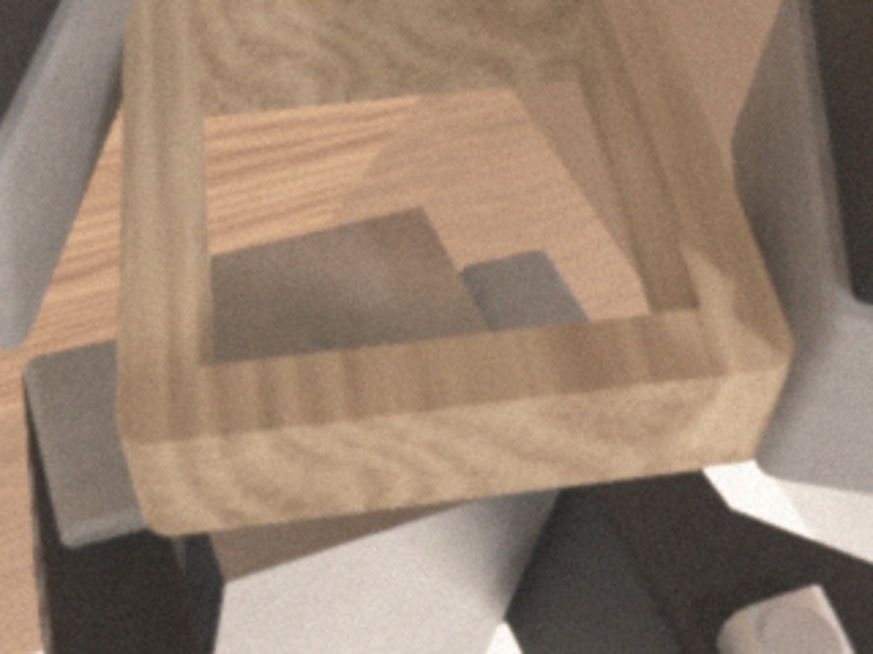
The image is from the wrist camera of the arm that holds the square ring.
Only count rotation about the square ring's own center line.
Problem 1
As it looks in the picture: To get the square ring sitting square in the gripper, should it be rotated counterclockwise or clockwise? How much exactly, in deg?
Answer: clockwise, 15 degrees
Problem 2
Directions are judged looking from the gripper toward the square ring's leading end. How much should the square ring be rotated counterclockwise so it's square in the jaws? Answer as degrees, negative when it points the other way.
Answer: -15
